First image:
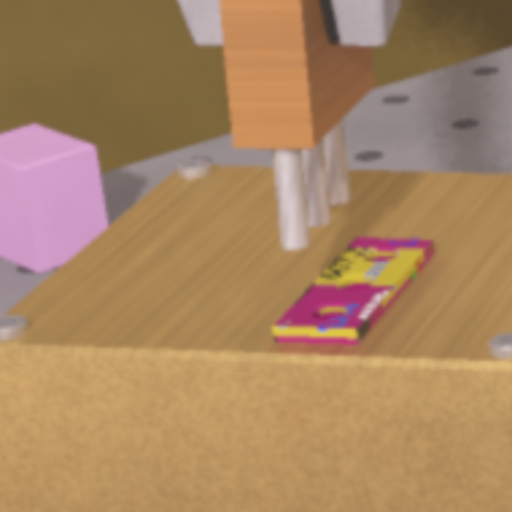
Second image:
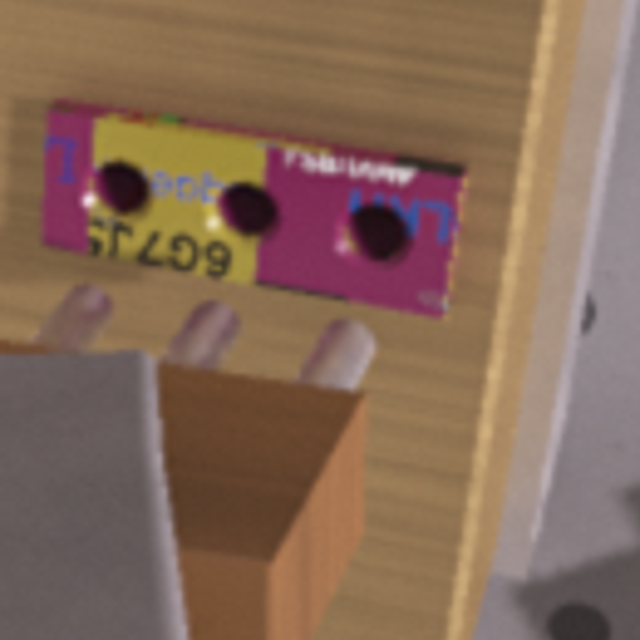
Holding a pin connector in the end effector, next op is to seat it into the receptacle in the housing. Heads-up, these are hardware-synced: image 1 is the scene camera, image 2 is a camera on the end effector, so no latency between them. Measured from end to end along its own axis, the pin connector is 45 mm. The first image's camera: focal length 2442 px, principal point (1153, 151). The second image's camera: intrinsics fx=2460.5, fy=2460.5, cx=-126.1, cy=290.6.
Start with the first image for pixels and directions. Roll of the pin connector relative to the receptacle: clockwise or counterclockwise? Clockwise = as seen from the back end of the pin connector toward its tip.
counterclockwise
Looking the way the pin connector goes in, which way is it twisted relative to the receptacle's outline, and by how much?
Counterclockwise, 6°
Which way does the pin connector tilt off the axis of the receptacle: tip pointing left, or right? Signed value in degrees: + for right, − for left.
-2
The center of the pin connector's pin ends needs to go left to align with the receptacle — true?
no
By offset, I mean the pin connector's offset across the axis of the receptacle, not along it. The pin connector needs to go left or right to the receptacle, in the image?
Right
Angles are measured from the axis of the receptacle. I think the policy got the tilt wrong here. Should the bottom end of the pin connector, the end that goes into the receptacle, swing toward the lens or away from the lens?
away
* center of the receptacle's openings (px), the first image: (356, 281)
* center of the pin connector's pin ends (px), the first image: (316, 221)
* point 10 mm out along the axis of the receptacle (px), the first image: (349, 228)
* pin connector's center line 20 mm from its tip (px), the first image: (306, 111)
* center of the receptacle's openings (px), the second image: (243, 213)
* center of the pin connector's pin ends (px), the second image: (216, 324)
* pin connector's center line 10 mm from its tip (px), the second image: (180, 376)
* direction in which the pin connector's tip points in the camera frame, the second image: [0.42, -0.44, 0.79]
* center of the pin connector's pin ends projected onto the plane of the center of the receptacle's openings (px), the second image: (245, 266)
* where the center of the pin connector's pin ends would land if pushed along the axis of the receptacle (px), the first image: (324, 281)
